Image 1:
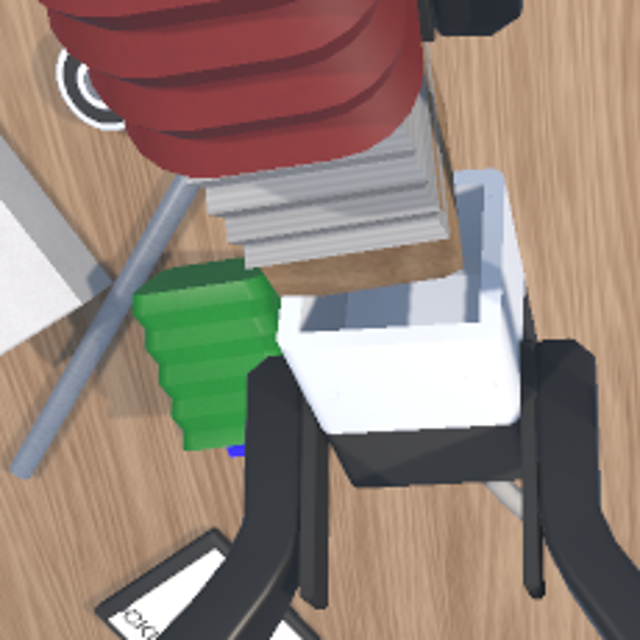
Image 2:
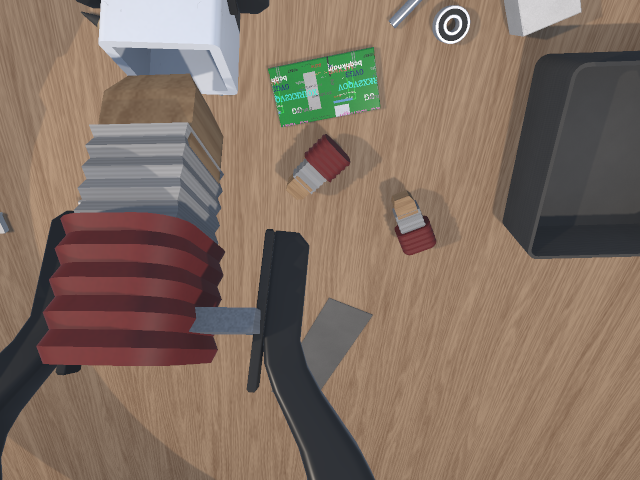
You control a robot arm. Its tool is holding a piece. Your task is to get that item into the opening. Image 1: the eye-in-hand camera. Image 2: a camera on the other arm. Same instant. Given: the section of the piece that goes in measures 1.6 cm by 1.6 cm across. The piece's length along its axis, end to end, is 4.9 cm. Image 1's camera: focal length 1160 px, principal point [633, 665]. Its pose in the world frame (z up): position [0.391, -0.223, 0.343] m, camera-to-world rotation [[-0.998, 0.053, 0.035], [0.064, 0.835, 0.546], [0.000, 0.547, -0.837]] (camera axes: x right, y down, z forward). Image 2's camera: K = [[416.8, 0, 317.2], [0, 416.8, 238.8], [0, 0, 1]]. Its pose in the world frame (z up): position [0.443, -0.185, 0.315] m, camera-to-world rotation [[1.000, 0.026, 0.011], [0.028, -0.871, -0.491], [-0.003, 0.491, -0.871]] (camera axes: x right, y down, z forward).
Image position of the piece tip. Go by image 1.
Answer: [378, 231]
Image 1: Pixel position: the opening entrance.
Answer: [393, 256]
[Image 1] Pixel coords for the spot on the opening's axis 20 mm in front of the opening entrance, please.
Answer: [331, 75]
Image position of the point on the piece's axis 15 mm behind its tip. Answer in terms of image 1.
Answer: [326, 120]
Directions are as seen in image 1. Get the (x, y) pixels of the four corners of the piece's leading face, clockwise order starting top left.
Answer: [312, 185], [433, 167], [445, 277], [321, 296]
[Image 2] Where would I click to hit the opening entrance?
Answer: [176, 71]
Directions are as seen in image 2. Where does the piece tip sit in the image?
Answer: [171, 93]
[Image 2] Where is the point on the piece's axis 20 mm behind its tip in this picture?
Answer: [159, 192]
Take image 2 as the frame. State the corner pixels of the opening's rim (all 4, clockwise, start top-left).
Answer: [112, 47], [209, 50], [228, 91], [148, 88]
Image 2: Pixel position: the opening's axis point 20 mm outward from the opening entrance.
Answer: [171, 172]
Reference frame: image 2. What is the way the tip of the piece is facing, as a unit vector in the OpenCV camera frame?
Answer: [0.02, -0.96, 0.26]
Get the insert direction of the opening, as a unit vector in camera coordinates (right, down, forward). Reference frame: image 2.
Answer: [0.02, -1.00, 0.07]
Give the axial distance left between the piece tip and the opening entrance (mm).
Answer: 5
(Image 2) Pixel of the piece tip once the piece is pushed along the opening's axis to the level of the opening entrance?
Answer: [173, 66]
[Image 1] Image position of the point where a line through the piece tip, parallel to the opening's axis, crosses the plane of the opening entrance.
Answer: [392, 272]
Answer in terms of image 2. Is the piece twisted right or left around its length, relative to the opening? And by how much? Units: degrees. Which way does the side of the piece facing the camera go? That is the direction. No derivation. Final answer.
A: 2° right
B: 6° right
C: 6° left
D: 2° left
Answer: C
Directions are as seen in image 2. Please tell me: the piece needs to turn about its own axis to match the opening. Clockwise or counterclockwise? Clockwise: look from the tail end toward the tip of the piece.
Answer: clockwise
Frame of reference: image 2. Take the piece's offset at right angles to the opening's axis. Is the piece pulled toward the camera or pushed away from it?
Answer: pulled
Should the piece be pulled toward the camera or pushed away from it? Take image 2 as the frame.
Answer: pushed
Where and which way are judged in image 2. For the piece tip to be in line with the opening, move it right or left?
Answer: right
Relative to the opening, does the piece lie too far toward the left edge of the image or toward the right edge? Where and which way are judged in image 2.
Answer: It lies too far toward the left edge.
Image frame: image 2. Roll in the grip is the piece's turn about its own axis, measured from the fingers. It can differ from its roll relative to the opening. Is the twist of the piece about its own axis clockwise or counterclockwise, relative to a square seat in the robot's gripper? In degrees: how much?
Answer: 6° counterclockwise
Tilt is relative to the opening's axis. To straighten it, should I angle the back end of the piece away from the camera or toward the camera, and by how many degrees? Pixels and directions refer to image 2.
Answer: Away from the camera, 11 degrees
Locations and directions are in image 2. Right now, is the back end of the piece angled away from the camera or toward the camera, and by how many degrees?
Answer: Toward the camera, 11 degrees
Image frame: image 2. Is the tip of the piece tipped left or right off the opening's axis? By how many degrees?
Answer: 4° right
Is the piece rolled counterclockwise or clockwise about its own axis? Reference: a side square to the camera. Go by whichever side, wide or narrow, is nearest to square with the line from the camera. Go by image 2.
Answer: counterclockwise
